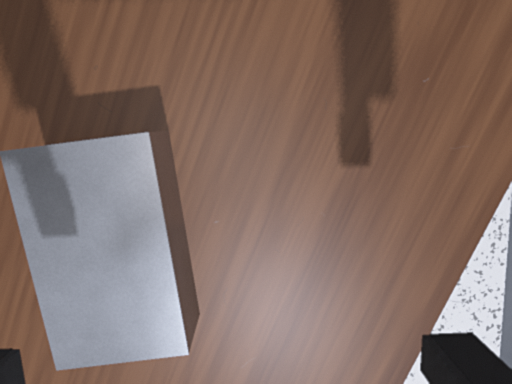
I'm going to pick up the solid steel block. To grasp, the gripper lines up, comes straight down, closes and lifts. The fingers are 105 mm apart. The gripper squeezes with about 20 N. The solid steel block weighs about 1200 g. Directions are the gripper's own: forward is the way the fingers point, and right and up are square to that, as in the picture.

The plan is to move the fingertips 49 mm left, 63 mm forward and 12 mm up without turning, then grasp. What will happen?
It's held firmly, and lifts cleanly.
